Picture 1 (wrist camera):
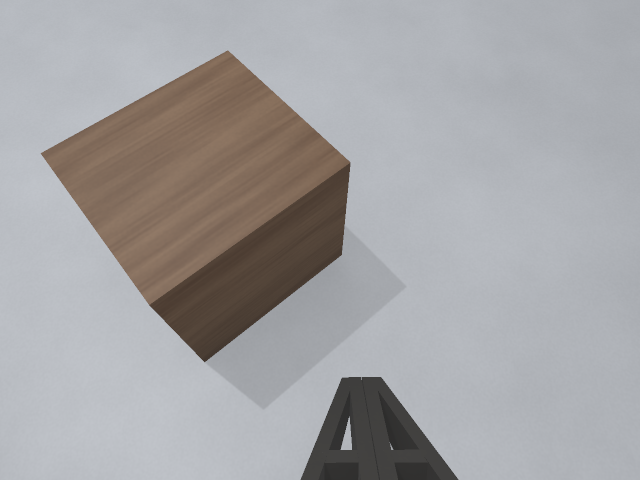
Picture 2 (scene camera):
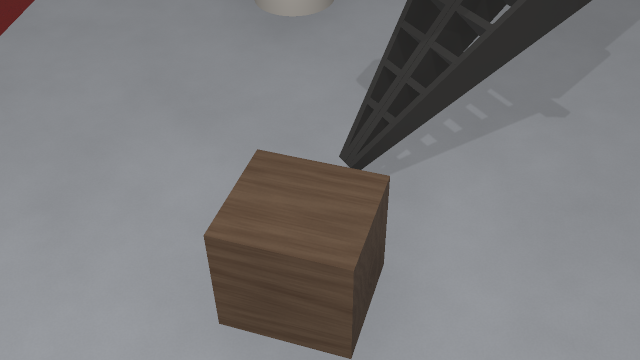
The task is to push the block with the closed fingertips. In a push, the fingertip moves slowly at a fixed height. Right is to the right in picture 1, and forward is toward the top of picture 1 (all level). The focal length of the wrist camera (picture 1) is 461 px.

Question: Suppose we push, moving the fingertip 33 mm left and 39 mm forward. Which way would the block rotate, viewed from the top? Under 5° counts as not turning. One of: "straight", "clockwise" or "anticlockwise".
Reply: straight

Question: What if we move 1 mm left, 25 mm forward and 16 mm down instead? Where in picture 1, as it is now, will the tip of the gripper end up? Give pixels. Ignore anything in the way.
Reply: (350, 311)

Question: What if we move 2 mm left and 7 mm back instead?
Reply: (355, 417)

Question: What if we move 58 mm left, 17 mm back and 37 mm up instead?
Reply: (6, 456)

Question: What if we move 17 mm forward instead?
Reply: (358, 319)

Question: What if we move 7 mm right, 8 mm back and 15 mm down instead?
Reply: (384, 429)
